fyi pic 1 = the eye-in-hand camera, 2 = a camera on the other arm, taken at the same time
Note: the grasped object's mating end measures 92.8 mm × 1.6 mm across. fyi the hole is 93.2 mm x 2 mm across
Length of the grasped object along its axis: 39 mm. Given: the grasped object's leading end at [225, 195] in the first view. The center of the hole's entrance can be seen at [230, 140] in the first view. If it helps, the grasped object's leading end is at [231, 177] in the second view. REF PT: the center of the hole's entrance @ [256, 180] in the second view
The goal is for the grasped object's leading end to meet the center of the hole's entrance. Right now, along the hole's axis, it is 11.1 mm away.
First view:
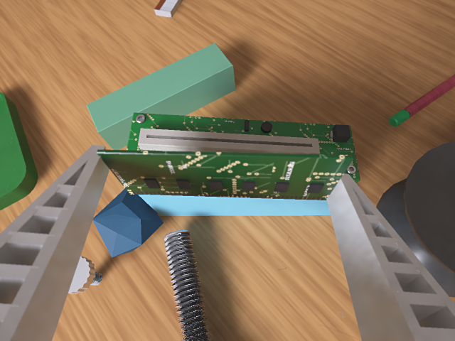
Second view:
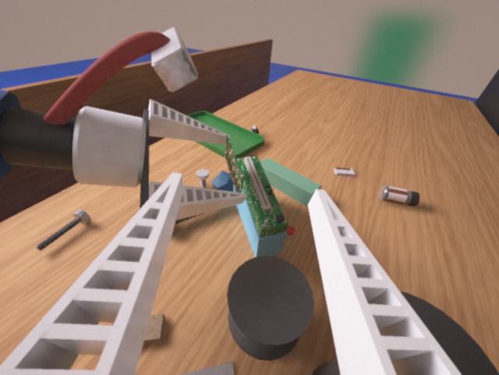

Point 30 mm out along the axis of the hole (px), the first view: [235, 108]
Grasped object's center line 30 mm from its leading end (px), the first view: [222, 165]
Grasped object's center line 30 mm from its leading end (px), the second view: [233, 159]
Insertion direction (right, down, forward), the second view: [-0.10, 0.65, 0.76]
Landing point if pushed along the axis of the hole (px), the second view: [231, 182]
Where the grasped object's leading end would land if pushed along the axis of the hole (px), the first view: [224, 203]

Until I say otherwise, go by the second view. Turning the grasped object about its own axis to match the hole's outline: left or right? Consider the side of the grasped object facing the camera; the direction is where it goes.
Right

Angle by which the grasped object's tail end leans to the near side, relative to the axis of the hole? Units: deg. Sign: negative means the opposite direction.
-7.1

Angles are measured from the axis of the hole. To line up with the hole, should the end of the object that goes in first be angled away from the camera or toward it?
away

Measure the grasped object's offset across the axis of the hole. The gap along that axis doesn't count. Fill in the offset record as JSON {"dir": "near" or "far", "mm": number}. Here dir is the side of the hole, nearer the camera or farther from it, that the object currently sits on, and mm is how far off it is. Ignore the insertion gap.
{"dir": "near", "mm": 10.8}

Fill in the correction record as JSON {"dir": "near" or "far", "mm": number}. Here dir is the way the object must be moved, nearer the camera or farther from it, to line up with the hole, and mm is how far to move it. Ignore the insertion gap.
{"dir": "far", "mm": 10.8}

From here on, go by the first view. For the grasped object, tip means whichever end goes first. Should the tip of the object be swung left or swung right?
It should be swung left.

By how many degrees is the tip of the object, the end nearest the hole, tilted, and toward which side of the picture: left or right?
6.8° to the right

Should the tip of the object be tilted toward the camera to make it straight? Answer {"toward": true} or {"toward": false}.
{"toward": false}

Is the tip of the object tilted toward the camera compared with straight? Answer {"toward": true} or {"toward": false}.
{"toward": true}
